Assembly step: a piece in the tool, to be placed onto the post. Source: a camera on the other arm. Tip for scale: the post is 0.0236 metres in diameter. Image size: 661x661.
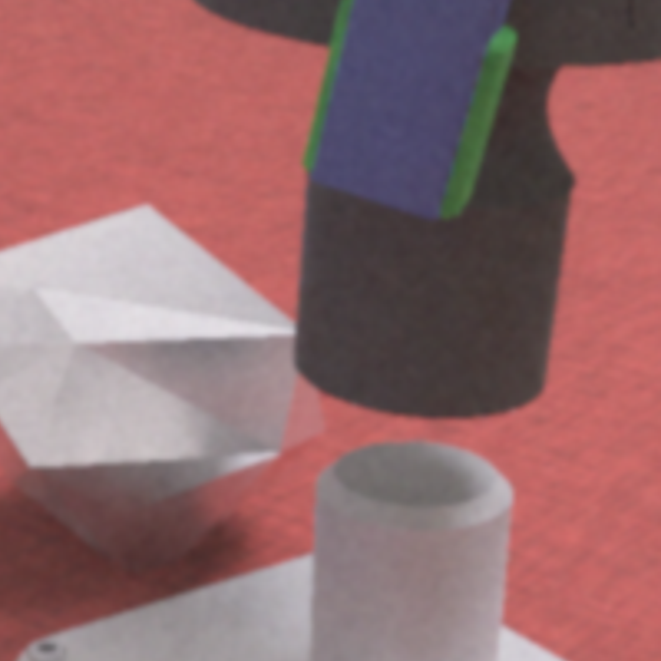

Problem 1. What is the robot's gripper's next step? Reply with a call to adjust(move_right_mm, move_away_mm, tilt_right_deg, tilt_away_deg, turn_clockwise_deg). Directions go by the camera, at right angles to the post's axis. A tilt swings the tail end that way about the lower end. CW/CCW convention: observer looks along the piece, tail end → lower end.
adjust(0.3, 2.1, -2, 1, 0)
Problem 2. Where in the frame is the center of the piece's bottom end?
(419, 370)
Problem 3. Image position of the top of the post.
(415, 472)
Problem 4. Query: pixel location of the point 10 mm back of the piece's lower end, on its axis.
(428, 287)
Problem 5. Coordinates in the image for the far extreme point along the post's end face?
(417, 441)
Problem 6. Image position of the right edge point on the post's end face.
(496, 477)
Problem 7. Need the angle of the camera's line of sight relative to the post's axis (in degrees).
66
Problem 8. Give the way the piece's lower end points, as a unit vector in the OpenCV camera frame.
[-0.09, 0.88, 0.47]
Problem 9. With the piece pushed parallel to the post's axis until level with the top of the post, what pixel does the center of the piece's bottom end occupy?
(412, 479)
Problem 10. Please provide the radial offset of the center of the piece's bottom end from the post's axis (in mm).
2
